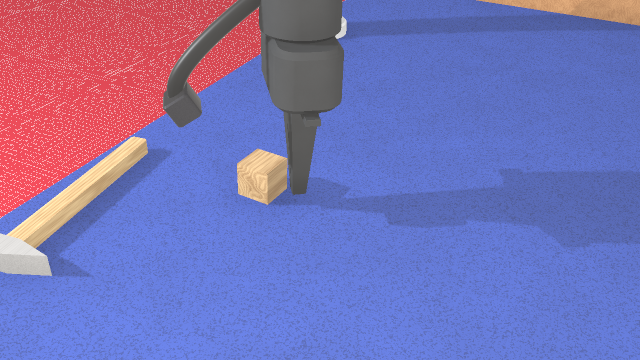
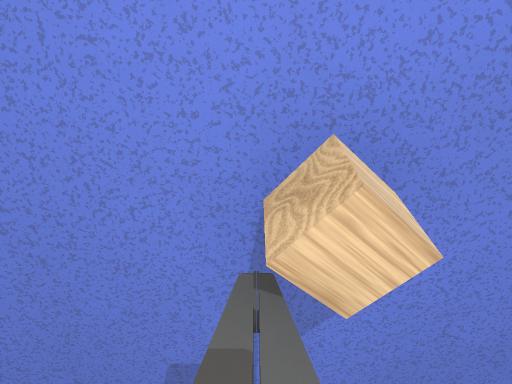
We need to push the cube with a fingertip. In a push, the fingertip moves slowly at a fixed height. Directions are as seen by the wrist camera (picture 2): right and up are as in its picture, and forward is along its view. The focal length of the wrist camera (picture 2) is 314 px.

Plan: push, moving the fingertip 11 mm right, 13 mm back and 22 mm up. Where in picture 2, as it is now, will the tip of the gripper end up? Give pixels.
(289, 228)

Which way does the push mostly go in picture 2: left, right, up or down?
up

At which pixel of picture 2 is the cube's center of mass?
(339, 224)

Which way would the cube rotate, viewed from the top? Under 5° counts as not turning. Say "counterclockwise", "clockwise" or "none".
clockwise

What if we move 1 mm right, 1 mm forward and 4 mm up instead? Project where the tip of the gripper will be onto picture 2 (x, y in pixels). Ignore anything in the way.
(258, 270)

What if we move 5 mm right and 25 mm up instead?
(270, 217)
